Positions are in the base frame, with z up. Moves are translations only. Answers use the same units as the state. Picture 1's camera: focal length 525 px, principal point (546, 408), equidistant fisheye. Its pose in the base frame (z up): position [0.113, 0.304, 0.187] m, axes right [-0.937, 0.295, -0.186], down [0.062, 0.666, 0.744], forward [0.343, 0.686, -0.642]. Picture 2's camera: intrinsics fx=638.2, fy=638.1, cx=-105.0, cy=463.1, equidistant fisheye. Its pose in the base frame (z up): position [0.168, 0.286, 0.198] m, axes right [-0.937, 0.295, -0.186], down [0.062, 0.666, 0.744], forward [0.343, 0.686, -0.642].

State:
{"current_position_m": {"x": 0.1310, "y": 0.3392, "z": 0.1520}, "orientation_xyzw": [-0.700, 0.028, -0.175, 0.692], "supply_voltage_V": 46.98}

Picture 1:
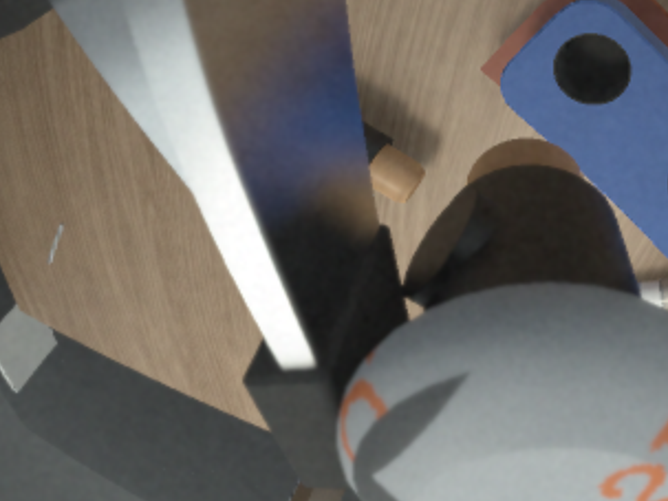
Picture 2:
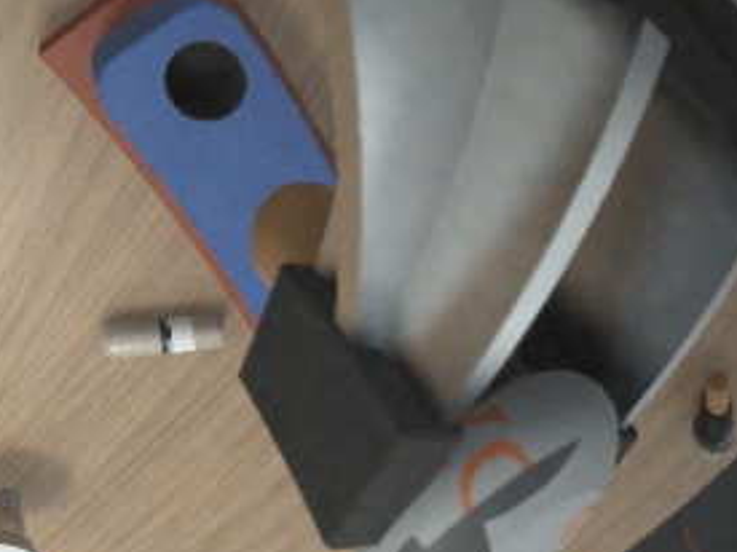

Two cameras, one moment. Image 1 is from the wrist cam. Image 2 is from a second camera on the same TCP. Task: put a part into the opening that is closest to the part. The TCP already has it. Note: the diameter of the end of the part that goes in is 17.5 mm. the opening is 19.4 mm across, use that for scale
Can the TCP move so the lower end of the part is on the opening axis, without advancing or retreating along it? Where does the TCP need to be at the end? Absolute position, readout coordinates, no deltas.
{"x": 0.1280, "y": 0.3368, "z": 0.1520}
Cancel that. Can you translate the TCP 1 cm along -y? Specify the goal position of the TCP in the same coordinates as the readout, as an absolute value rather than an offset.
{"x": 0.1310, "y": 0.3292, "z": 0.1520}
